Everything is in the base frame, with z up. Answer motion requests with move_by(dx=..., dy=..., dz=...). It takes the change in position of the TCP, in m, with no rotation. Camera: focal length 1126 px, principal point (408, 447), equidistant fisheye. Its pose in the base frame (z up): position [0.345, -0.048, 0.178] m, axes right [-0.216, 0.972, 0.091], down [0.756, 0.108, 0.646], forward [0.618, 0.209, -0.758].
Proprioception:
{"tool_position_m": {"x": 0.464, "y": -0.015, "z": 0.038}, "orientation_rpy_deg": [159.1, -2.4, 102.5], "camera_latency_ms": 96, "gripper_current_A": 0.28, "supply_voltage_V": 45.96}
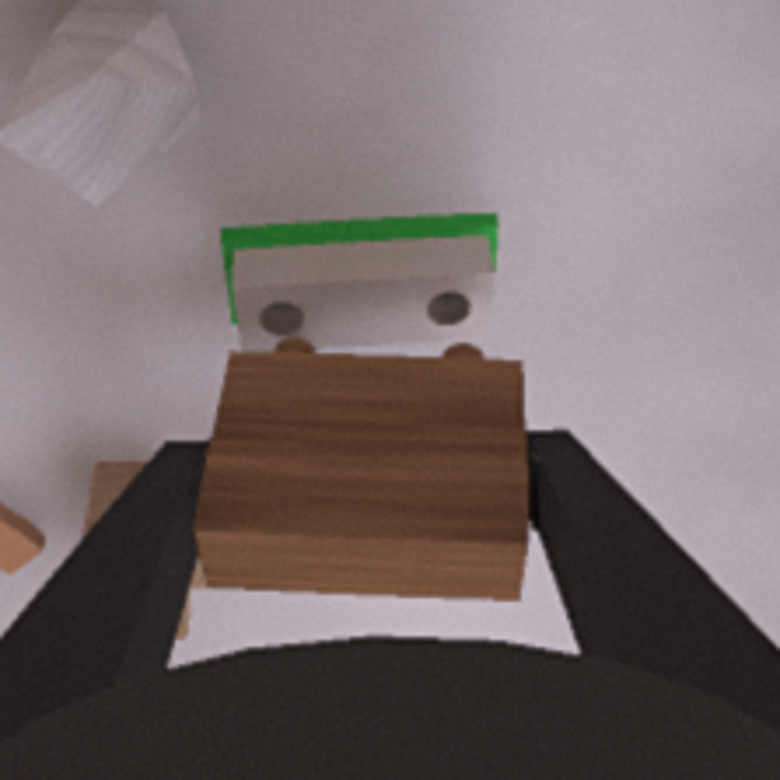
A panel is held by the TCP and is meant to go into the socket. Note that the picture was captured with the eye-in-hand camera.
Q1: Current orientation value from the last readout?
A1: [159.1, -2.4, 102.5]
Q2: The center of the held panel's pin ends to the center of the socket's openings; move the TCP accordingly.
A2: move_by(dx=-0.005, dy=-0.003, dz=-0.004)
